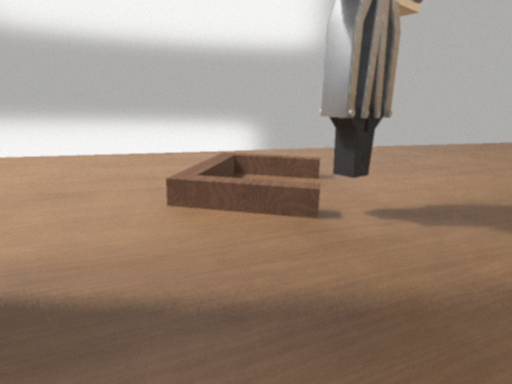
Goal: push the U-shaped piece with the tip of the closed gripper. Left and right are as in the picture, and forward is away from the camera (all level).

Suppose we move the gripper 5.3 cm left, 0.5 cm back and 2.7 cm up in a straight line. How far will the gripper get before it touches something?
All the way
